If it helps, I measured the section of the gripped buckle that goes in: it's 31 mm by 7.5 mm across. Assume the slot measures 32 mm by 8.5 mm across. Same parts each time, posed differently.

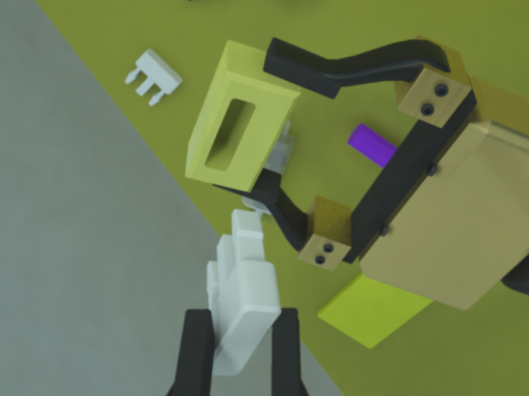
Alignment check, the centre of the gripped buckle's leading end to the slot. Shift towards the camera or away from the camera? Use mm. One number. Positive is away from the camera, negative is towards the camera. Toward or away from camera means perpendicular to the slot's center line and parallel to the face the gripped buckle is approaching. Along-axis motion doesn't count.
-7.8
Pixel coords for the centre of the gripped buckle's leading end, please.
[232, 240]
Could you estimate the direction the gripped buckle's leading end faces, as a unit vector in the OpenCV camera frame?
[-0.13, -0.70, 0.70]
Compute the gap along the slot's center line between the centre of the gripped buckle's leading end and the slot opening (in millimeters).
38.9

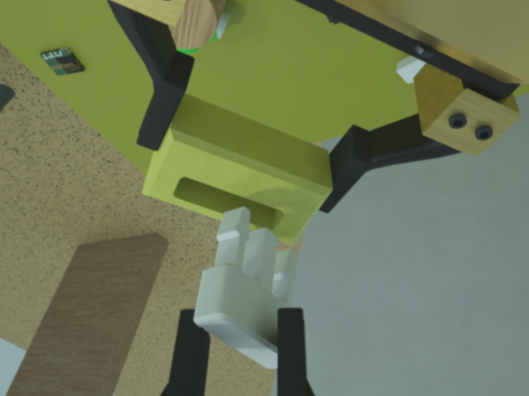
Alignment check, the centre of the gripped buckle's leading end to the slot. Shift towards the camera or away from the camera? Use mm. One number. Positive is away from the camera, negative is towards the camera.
-8.5
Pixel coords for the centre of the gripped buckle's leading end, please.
[261, 234]
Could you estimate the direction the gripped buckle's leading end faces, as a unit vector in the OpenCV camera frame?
[0.08, -0.77, 0.63]
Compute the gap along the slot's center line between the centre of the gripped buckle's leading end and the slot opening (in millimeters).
2.7

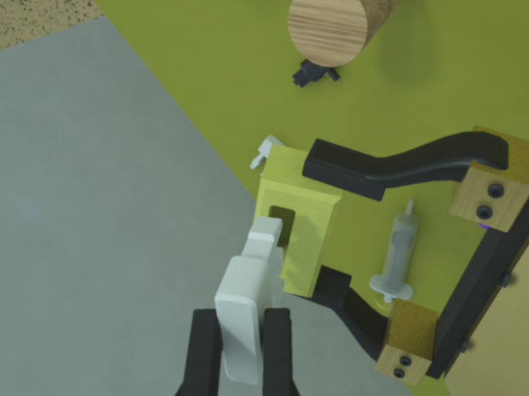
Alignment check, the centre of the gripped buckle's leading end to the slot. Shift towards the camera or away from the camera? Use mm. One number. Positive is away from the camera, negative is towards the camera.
8.2
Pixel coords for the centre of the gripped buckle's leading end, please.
[271, 252]
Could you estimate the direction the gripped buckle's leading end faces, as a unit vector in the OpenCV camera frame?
[0.23, -0.58, 0.79]
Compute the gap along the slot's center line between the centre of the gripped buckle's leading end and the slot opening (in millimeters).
12.2

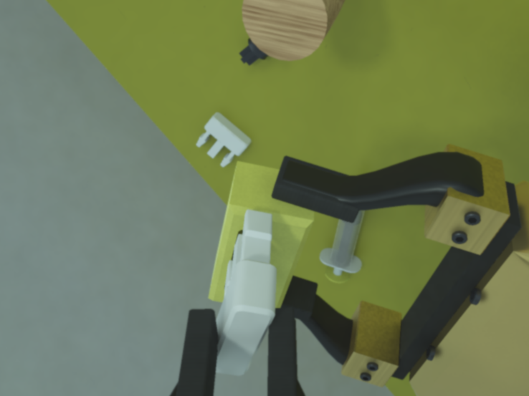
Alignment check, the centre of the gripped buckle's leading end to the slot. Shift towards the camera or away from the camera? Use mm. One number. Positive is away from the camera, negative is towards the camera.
12.9
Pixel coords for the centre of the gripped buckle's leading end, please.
[249, 241]
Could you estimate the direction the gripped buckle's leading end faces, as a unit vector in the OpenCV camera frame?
[0.03, -0.69, 0.72]
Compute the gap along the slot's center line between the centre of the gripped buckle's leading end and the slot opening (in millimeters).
1.3

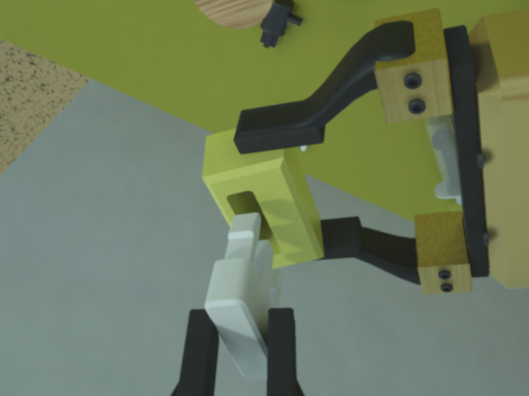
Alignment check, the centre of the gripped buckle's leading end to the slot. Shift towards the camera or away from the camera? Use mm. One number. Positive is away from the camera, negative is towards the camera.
2.4
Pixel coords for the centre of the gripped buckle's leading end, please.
[259, 246]
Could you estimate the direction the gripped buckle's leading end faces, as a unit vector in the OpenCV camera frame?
[0.09, -0.63, 0.77]
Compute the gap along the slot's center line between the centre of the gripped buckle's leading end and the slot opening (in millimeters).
10.1
